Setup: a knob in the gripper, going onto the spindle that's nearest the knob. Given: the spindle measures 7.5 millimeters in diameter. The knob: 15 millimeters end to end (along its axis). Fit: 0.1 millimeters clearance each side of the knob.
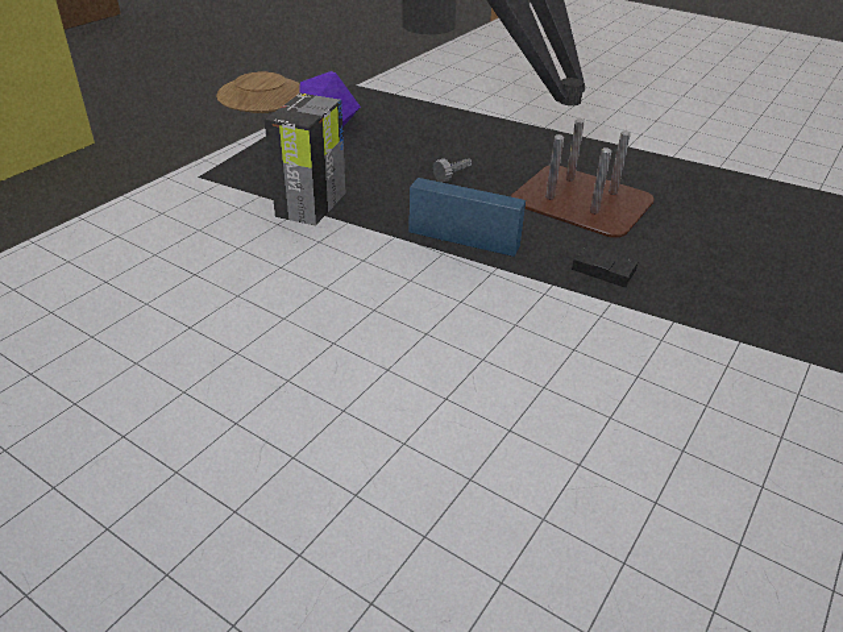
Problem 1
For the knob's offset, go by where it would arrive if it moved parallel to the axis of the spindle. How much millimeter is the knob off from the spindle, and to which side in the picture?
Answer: 3.4 mm to the right

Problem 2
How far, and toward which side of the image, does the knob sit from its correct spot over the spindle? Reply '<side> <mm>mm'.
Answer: right 3.4mm
